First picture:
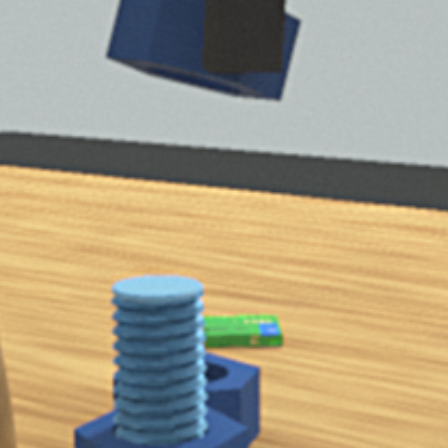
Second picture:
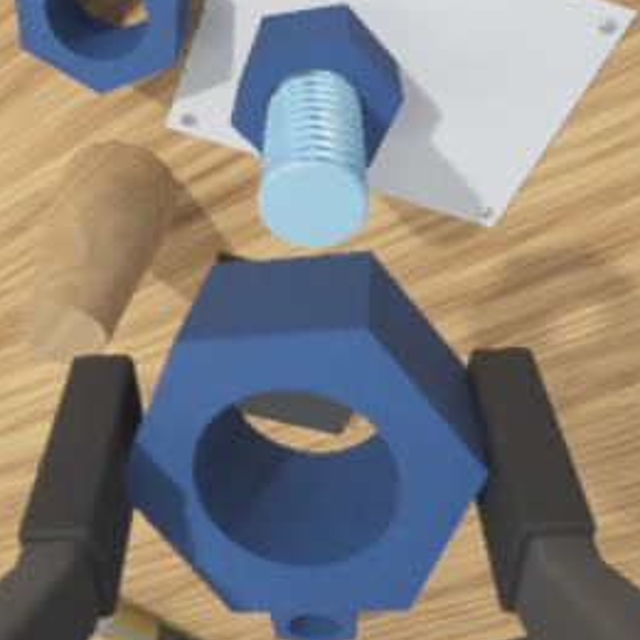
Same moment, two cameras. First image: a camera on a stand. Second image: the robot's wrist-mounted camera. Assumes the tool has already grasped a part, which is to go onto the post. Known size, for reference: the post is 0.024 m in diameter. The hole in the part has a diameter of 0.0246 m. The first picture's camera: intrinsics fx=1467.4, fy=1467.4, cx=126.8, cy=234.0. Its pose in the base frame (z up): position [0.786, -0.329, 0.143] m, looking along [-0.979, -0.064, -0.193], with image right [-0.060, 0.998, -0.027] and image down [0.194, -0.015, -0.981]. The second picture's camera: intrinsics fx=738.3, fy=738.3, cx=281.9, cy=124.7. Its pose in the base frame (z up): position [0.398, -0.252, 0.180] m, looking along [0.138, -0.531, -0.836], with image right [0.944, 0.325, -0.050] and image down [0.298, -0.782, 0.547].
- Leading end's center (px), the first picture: (192, 79)
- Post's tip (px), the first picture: (157, 285)
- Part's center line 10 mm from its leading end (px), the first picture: (202, 40)
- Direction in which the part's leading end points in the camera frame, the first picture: [-0.24, 0.97, 0.02]
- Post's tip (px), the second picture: (312, 208)
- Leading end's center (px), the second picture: (311, 378)
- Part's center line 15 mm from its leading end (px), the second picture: (299, 449)
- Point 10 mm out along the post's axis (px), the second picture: (312, 240)
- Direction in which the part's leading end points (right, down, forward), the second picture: [0.14, -0.26, 0.96]
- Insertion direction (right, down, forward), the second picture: [0.05, -0.55, 0.84]
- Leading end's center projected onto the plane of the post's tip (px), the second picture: (315, 168)
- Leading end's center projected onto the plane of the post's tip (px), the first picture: (196, 282)
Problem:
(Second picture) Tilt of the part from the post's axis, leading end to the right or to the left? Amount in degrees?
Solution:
5° right
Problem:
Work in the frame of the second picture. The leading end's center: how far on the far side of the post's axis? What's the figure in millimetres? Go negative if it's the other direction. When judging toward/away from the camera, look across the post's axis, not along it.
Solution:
-10
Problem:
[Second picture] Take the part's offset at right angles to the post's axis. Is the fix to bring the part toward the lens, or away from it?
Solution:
Away from the lens, 10 mm.
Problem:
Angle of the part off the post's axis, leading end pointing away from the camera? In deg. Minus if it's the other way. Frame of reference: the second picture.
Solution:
18
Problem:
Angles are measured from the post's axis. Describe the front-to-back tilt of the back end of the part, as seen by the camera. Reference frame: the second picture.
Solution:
Leaning toward the camera
